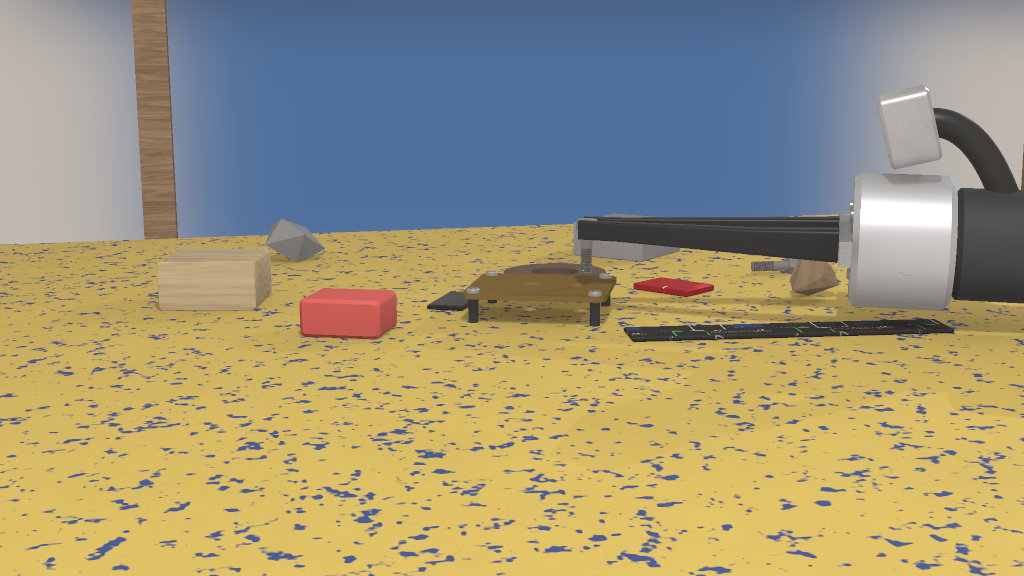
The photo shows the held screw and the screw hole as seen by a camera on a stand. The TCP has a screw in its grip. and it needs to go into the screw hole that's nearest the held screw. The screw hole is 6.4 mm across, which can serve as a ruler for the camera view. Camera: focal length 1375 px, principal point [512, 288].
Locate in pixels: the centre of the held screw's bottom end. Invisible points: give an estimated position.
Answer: [586, 272]
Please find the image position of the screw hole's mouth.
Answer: [581, 285]
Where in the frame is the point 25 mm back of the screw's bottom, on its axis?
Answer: [586, 222]
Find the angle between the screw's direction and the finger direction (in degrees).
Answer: 91 degrees
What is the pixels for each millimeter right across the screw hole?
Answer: 2.0
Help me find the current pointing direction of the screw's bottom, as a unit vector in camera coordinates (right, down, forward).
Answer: [0.00, 0.99, 0.15]
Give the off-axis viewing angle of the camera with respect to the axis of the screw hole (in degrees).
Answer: 80 degrees
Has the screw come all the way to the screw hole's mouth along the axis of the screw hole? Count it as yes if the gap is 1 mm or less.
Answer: No
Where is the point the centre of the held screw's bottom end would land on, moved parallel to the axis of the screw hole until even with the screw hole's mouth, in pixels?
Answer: [586, 284]
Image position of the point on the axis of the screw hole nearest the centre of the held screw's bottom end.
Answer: [581, 272]
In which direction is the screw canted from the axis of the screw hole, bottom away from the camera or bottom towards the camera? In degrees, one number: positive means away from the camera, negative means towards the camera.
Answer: -2
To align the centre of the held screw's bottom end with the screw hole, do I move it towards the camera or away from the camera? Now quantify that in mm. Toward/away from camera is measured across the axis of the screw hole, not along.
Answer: Hard to tell from this view: somewhere between 10 mm towards and 3 mm away. I'd look again from closer, or from another side.
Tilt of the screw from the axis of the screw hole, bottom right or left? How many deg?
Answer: 0 degrees
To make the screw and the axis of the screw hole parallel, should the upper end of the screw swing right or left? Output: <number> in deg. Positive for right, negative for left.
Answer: 0
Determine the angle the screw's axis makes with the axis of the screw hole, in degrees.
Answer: 2 degrees
